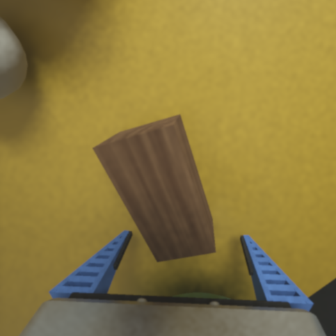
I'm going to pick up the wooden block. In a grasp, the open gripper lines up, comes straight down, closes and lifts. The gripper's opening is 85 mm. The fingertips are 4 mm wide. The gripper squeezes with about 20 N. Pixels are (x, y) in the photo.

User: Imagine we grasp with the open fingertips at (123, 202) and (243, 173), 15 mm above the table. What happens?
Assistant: It's held firmly, and lifts cleanly.
